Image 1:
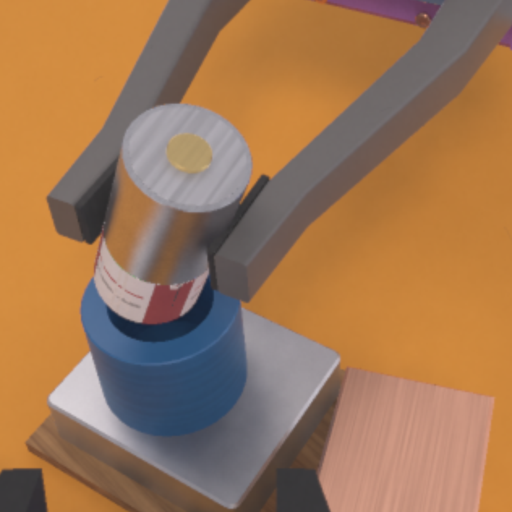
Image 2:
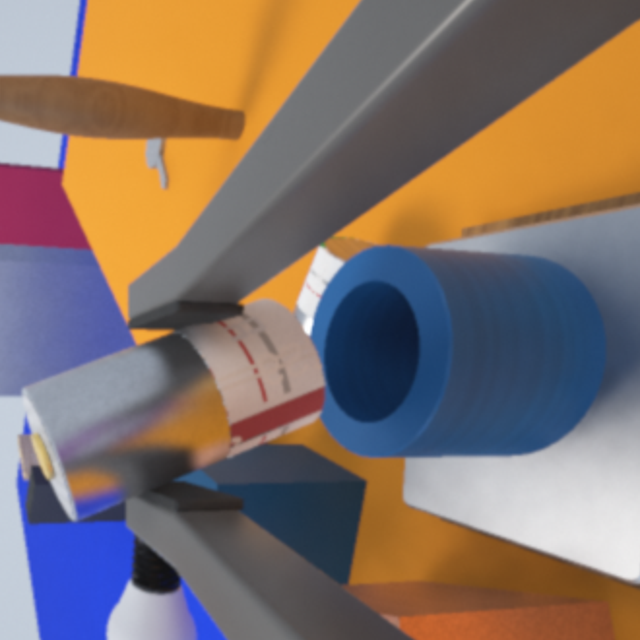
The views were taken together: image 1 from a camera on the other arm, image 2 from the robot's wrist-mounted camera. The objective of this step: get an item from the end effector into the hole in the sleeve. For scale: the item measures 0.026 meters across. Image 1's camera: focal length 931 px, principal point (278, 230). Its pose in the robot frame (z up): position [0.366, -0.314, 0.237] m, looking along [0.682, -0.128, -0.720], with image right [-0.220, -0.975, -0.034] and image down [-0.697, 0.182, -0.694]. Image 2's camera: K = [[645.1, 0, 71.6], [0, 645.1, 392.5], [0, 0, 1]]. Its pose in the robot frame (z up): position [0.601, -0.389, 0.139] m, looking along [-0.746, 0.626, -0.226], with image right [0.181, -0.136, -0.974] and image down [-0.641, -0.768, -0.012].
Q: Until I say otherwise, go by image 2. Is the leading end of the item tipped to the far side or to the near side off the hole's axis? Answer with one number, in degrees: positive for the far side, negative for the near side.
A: -1
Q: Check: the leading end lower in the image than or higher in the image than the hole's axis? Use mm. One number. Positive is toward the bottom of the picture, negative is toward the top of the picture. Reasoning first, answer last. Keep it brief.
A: Leading end at (283, 361), hole at (366, 352)
Gap along the axis ≈ 15.1 mm
Pushed straight in, it lands at (350, 363)
Its miss has a component of 11.2 px toward the bottom of the picture
Scale that way ≈ 5.08 px/mm
Offset = 11.2 / 5.08 = 2.2 mm
=> 2.2
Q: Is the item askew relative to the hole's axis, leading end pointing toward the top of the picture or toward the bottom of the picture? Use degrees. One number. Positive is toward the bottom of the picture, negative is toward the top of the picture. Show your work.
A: Leading end at (283, 361)
50 mm back along its center line: (46, 455)
If it were straight, that would be at (30, 354)
The difference has a component of 100.5 px toward the bottom of the picture
At about 5.53 px/mm, that's 100.5 / 5.53 = 18.2 mm
Its rear end leans asin(18.2 / 50) = 21° that way, so its leading end points toward the top of the picture
=> -21
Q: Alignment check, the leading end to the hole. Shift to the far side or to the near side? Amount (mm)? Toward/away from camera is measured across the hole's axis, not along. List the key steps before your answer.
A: Image 2: leading end at (283, 361), hole at (366, 352)
Image 1: leading end at (148, 275), hole at (160, 299)
Let g be the gap along the axis, d the offset away from image 2's camera, and s the offset downward in image 2
s ≈ 2.2 mm
In image 2 it looks 14.8 mm out along the axis: 0.79 g + 0.61 d - 0.01 s = 14.8
In image 1 it looks 6.1 mm out along the axis: 0.65 g - 0.54 d - 0.53 s = 6.1
Solving: g = 15.1 mm, d = 4.7 mm
=> 4.7 mm to the near side
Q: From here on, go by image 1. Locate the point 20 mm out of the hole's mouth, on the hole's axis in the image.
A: (149, 245)
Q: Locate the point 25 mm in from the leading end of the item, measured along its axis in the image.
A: (166, 221)
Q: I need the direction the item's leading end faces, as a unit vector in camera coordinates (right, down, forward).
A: [-0.27, 0.51, 0.82]
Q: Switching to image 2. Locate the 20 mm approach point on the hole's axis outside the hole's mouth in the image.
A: (273, 349)
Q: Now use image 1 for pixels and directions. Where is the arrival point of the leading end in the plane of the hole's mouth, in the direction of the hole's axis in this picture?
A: (156, 314)
